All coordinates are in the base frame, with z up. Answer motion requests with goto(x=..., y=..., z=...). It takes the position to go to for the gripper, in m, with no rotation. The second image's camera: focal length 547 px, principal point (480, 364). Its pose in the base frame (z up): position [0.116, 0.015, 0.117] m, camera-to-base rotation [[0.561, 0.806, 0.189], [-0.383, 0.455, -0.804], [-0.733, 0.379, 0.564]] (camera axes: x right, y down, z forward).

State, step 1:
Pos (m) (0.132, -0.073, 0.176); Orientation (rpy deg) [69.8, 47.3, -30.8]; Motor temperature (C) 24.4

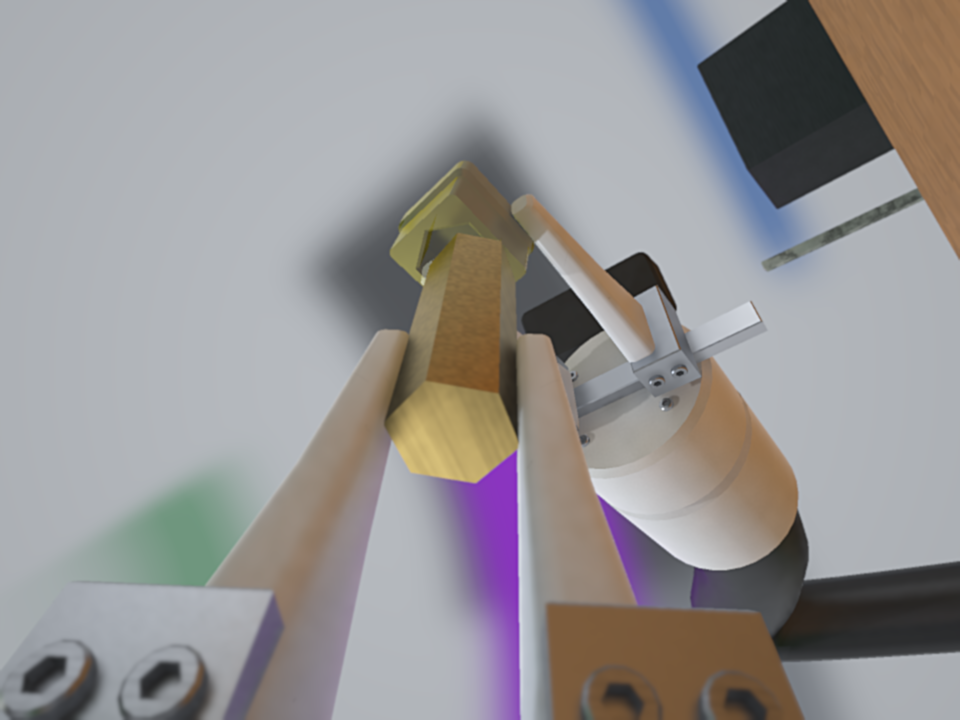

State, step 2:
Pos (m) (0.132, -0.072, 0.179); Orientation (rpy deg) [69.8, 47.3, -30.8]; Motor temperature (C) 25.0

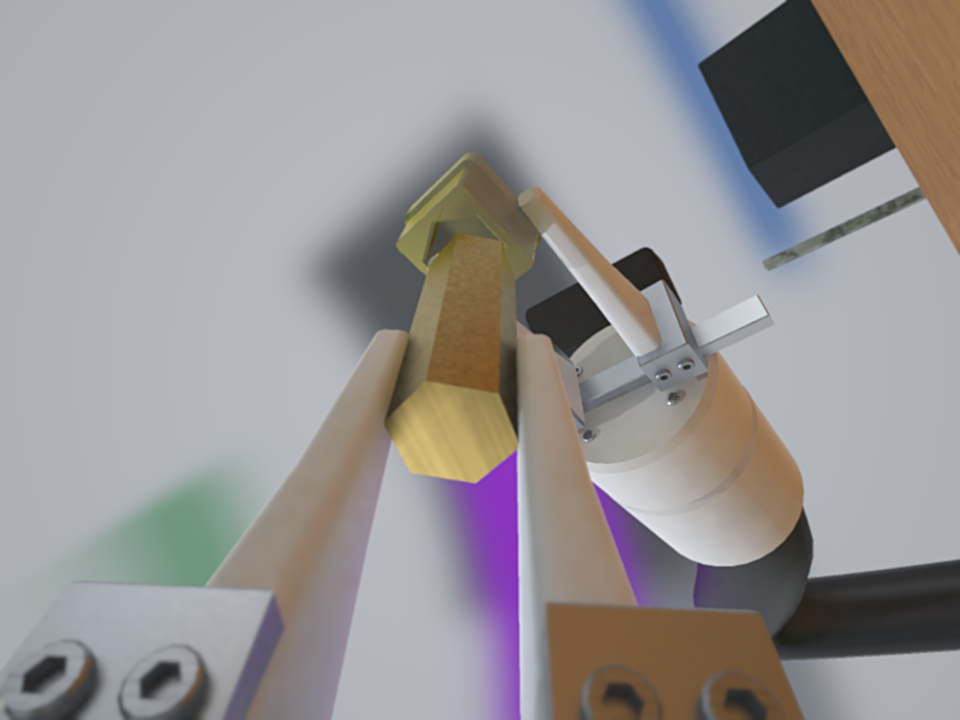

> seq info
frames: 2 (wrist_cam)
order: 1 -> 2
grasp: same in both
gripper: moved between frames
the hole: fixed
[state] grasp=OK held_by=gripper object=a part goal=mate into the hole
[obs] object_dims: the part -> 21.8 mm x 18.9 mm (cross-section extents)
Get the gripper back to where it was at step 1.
goto(x=0.132, y=-0.073, z=0.176)
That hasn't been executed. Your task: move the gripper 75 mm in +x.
goto(x=0.207, y=-0.072, z=0.179)
